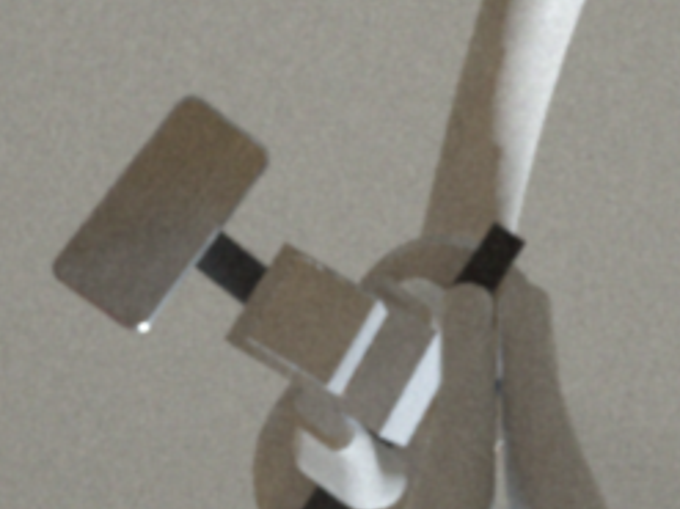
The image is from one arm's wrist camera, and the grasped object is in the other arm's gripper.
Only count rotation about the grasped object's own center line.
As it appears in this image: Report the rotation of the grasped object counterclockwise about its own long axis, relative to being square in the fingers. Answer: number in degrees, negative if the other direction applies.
+4
